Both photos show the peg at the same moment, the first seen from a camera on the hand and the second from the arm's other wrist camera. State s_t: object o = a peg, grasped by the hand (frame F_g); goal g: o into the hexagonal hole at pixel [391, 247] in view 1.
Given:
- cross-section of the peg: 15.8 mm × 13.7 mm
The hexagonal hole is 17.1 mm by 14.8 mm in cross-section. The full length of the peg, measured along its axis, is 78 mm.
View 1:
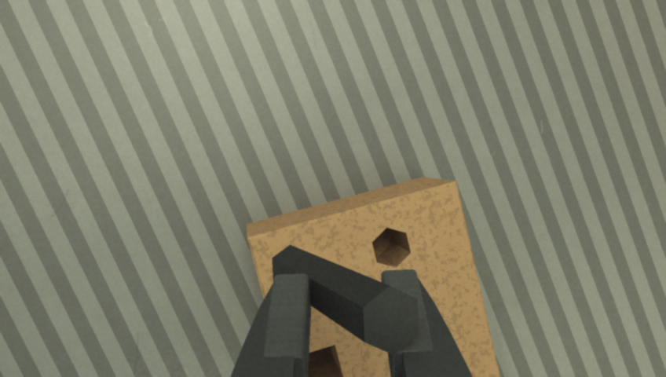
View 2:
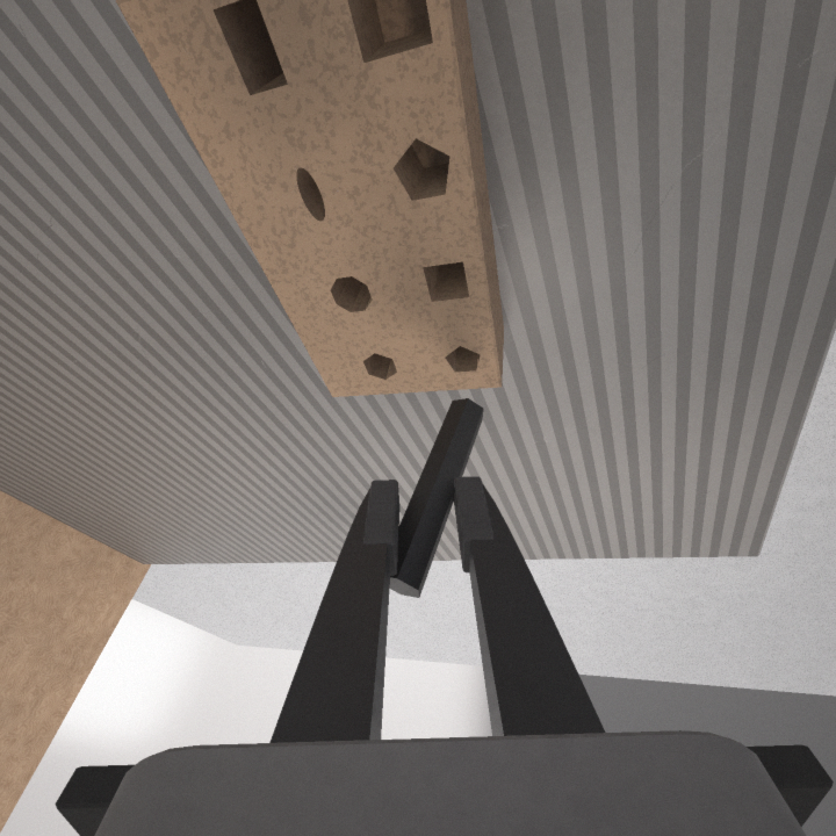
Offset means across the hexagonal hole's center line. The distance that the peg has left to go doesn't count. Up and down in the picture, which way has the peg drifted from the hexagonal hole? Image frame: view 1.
Down
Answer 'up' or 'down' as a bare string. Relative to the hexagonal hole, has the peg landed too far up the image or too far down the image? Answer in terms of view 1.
down
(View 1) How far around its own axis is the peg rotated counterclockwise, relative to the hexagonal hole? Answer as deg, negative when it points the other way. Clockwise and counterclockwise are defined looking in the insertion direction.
-11.5
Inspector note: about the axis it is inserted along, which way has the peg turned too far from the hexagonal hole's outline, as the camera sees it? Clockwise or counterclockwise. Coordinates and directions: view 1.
clockwise
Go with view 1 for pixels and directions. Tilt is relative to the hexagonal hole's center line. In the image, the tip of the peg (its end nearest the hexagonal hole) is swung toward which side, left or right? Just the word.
left
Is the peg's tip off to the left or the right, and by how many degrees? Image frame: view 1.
The left, 11.7°
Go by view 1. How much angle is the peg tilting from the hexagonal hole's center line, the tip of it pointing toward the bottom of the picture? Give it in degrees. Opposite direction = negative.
+1.9
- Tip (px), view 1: [291, 266]
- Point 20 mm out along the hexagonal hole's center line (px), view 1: [405, 256]
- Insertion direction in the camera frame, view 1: [-0.16, -0.06, 0.98]
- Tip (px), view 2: [467, 410]
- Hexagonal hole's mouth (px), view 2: [380, 366]
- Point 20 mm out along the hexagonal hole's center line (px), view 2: [370, 397]
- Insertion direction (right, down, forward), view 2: [0.15, -0.75, 0.64]
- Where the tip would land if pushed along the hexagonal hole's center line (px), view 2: [471, 373]
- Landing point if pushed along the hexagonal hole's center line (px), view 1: [286, 255]
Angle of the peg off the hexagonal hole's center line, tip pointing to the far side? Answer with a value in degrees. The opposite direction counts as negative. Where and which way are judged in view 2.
-3.4
